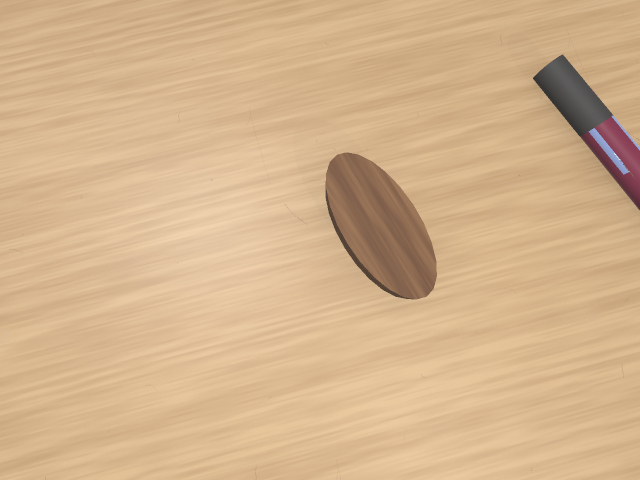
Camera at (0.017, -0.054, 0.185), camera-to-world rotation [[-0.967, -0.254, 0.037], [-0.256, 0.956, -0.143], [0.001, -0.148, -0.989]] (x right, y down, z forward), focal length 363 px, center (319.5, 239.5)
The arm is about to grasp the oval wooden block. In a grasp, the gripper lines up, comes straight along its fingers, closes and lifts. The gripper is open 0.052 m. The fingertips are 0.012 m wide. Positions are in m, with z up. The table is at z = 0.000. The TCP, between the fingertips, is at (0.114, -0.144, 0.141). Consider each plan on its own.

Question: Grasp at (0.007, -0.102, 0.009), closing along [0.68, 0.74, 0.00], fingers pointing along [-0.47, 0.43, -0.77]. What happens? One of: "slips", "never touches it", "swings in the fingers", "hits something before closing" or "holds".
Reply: holds

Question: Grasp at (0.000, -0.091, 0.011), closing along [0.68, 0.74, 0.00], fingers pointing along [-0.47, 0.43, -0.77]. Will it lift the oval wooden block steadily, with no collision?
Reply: Yes

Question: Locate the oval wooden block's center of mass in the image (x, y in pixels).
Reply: (377, 227)

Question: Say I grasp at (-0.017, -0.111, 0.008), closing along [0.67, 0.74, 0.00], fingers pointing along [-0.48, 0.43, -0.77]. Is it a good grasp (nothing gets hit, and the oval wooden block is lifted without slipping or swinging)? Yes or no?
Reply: No

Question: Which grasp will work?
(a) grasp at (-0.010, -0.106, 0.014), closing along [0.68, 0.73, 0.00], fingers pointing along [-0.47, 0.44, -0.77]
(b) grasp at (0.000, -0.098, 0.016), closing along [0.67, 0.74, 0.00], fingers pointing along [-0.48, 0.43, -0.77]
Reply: (b)

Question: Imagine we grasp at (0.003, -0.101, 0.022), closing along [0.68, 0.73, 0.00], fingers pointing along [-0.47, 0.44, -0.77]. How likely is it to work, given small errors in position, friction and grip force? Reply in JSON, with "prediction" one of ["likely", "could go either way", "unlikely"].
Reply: {"prediction": "unlikely"}

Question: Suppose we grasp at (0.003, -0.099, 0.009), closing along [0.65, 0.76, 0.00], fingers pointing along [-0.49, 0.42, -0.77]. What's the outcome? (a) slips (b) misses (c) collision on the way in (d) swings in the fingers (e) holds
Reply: e

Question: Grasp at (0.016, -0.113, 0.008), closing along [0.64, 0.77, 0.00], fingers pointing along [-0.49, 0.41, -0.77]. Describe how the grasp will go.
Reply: It's held firmly, and lifts cleanly.

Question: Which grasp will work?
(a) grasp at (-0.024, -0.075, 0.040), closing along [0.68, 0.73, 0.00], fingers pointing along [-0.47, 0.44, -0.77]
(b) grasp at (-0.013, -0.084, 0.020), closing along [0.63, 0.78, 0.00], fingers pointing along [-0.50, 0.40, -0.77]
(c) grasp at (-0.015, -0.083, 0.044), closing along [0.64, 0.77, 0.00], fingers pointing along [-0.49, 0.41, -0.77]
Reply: (b)
